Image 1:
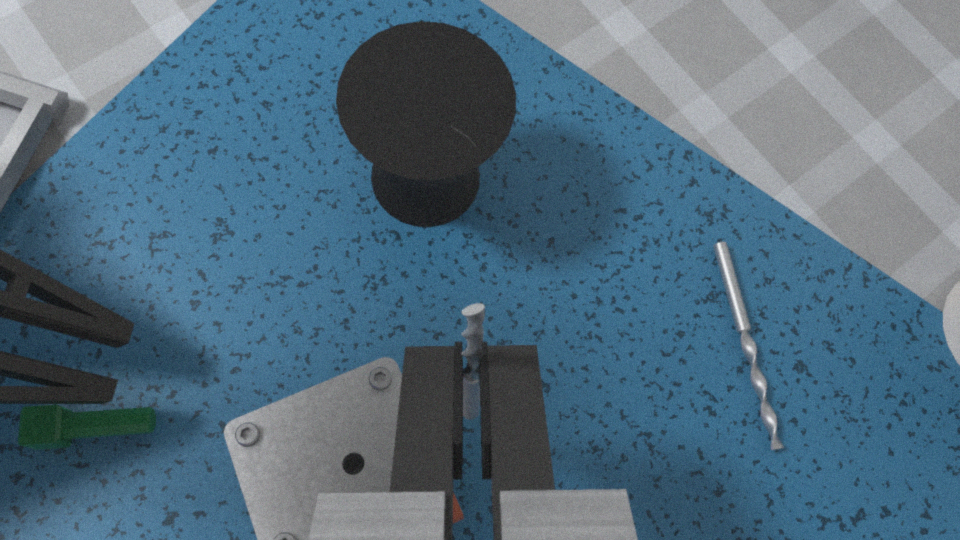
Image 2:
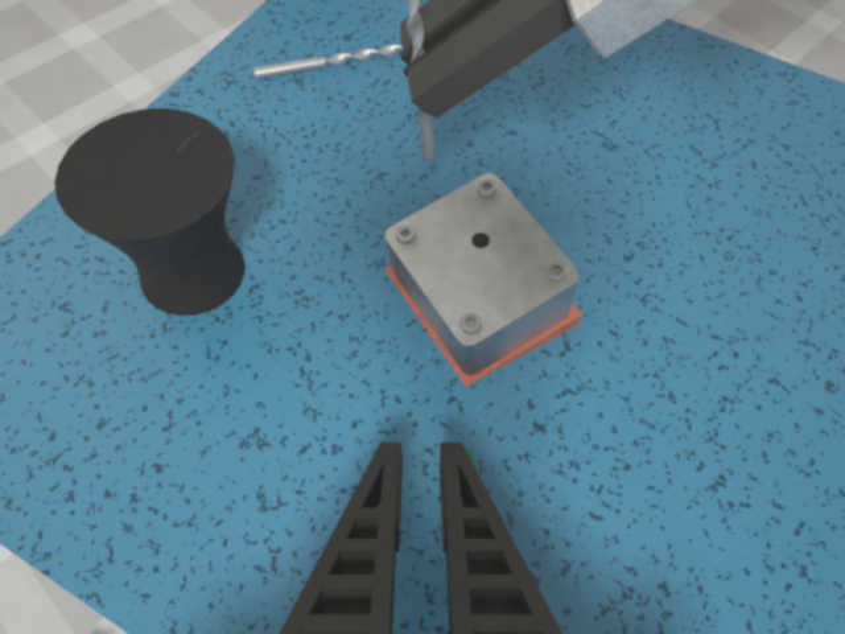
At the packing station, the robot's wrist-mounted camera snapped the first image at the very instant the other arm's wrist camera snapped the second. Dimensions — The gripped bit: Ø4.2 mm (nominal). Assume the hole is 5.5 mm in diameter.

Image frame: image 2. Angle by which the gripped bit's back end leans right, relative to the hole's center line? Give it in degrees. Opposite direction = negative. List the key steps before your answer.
Leading end at [429, 154]
50 mm back along its center line: [413, 14]
If it were straight, that would be at [411, 16]
The difference has a component of 2.3 px right
At about 4.22 px/mm, that's 2.3 / 4.22 = 0.5 mm
Its back end leans asin(0.5 / 50) = 1° that way, so its leading end points left
=> 1
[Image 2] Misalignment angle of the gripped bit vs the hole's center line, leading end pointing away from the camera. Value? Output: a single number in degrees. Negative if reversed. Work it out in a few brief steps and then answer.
If it were straight, the gripped bit would be seen about 40° from end-on
It's seen about 41° from end-on
Its back end leans 41 - 40 = 1° away from the camera, so its leading end points towards the camera
=> -1
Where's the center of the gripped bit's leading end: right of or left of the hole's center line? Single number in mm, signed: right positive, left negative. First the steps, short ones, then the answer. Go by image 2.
Leading end at [429, 154], hole at [480, 240]
Gap along the axis ≈ 6.7 mm
Pushed straight in, it lands at [430, 169]
Its miss has a component of 43.8 px left
Scale that way ≈ 3.3 px/mm
Offset = 43.8 / 3.3 = 13.3 mm
=> -13.3
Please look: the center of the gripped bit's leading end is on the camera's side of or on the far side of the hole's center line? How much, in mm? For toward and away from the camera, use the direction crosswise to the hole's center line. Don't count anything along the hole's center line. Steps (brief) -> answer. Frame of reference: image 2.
Image 2: leading end at [429, 154], hole at [480, 240]
Image 1: leading end at [470, 411], hole at [353, 463]
Let g be the gap along the axis, d the offset away from image 2's camera, and s the offset to the right in image 2
s ≈ -13.3 mm
In image 2 it looks 26.3 mm out along the axis: 0.54 g + 0.84 d + 0.05 s = 26.3
In image 1 it looks -3.6 mm out along the axis: 0.27 g - 0.57 d - 0.78 s = -3.6
Solving: g = 6.8 mm, d = 27.7 mm
=> 27.7 mm to the far side
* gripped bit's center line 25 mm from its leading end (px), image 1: [471, 379]
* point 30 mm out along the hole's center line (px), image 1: [334, 429]
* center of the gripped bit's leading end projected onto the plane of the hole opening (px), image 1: [470, 419]
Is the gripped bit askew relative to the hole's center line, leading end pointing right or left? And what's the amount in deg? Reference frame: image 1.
1° left
